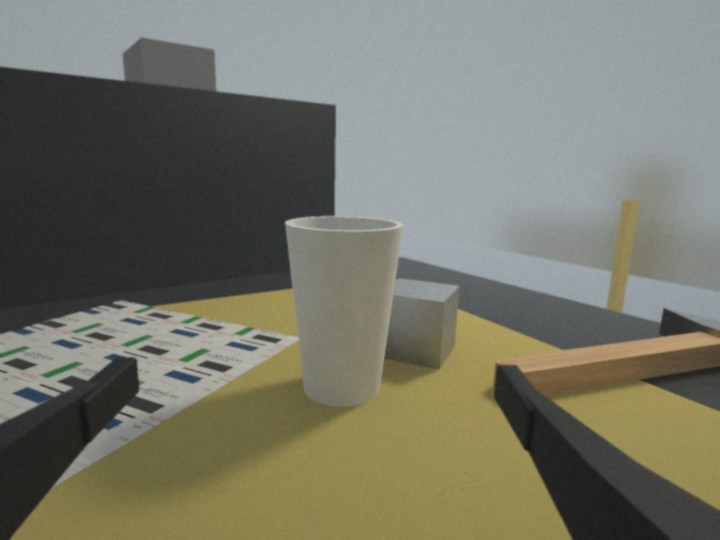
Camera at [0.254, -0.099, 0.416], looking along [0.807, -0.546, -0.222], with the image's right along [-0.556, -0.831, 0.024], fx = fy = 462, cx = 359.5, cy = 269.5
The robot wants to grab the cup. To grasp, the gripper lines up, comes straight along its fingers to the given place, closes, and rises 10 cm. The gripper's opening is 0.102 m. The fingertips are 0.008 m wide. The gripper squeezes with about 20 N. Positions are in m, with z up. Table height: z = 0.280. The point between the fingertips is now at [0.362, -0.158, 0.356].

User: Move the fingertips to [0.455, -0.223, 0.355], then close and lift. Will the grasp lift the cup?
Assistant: No
